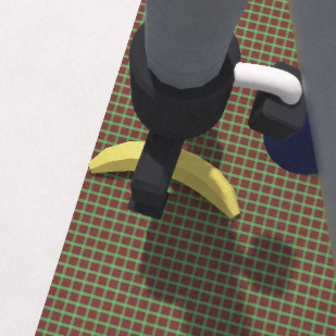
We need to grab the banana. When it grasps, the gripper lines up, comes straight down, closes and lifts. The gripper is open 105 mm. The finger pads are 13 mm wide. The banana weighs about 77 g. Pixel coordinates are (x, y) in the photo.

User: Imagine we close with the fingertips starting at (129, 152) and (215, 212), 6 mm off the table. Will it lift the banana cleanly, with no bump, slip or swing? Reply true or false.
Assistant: false
